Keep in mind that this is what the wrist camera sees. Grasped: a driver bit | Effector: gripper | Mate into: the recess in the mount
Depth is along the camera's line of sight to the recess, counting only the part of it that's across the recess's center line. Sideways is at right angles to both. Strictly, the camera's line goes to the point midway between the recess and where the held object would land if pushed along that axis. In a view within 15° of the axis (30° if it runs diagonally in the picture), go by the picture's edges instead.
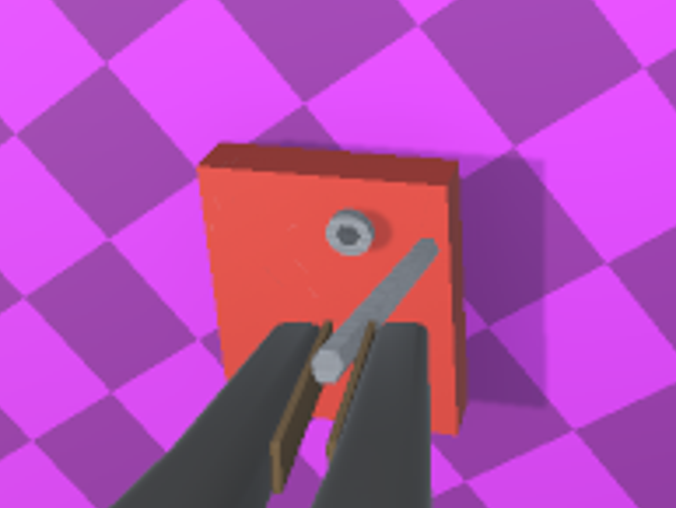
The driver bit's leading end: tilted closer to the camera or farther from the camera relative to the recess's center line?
farther
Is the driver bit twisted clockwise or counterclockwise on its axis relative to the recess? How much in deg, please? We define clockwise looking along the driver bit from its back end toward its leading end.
Unclear from this view: somewhere between 9° clockwise and 35° counterclockwise. A closer look or another angle would help.
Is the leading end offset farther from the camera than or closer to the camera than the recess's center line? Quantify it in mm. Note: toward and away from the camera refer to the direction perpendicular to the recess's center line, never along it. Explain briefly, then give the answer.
Leading end at (427, 249), recess at (348, 235)
Gap along the axis ≈ 12.2 mm
Pushed straight in, it lands at (446, 206)
Its miss has a component of 71.8 px closer to the camera
Scale that way ≈ 5.12 px/mm
Offset = 71.8 / 5.12 = 14.0 mm
Answer: 14.0 mm closer
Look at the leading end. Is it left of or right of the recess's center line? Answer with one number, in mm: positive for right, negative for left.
12.0
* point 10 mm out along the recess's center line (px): (327, 270)
